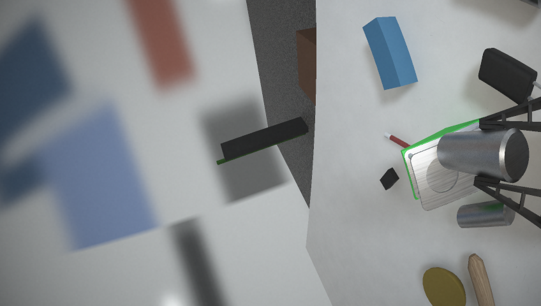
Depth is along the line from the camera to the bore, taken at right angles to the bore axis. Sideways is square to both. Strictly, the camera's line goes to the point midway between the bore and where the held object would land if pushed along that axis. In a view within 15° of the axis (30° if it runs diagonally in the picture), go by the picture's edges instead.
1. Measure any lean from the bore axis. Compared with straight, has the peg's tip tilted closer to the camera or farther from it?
Closer to the camera.

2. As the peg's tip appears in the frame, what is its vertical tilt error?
Tip tilted down

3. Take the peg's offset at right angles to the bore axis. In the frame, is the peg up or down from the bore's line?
It's up from the line in the frame.

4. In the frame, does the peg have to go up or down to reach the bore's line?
It has to go down in the frame.

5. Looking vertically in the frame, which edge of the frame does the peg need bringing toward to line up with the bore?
The bottom edge
